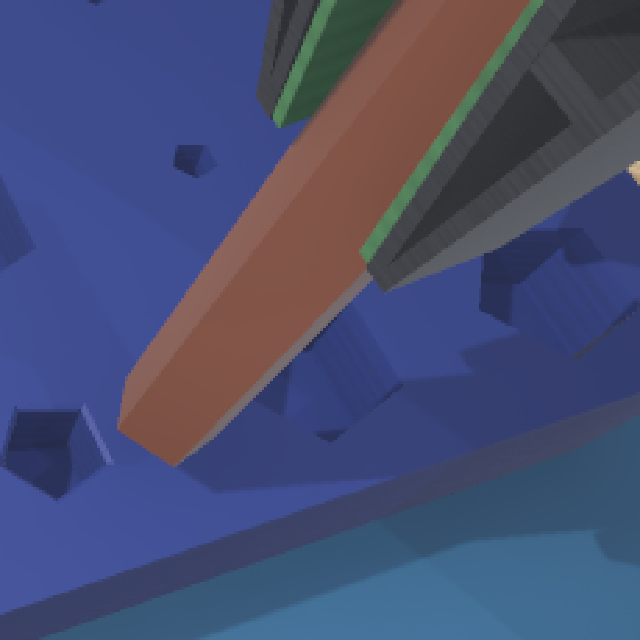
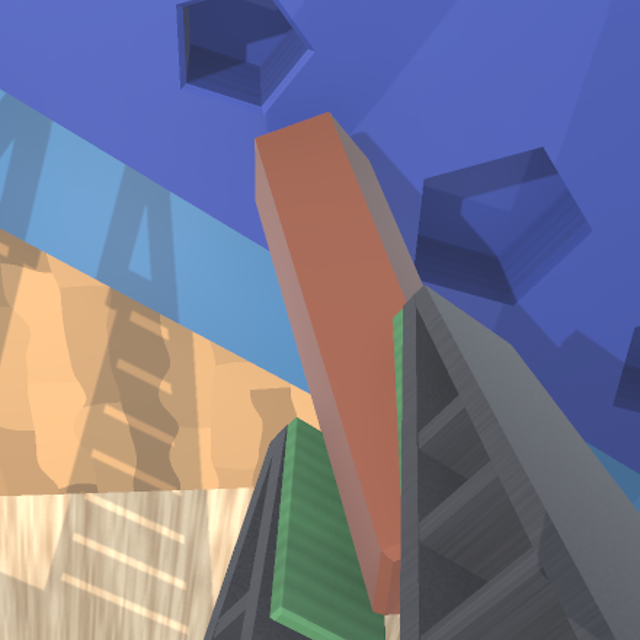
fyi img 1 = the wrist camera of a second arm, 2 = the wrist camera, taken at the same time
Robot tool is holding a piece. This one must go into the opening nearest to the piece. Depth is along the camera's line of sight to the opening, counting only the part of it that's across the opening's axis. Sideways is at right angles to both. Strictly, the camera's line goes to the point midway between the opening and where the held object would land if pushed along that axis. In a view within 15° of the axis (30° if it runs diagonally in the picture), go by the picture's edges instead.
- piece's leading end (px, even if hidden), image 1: [161, 421]
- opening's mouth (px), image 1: [54, 447]
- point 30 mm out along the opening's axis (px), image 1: [87, 360]
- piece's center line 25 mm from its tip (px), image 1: [234, 334]
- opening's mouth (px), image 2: [240, 49]
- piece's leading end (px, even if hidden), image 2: [305, 161]
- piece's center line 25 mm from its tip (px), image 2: [338, 253]
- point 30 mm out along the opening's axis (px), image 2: [240, 131]
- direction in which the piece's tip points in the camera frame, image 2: [-0.26, -0.68, 0.68]
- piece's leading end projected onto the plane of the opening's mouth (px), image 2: [302, 134]
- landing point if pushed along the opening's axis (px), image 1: [145, 446]
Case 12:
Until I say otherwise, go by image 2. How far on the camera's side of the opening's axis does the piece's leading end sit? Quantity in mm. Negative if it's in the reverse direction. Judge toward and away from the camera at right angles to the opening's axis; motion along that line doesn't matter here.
-17
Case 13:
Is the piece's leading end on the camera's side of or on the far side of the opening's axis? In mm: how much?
17 mm to the far side
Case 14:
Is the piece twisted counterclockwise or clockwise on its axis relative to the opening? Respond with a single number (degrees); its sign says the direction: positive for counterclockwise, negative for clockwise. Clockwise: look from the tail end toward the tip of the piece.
1
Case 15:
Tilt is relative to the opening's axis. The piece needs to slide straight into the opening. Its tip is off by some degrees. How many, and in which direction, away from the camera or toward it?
7 degrees, toward the camera.
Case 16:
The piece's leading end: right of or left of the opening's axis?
right
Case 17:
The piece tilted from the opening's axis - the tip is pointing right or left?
left
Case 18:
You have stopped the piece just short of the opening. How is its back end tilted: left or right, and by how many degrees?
Right, 9°
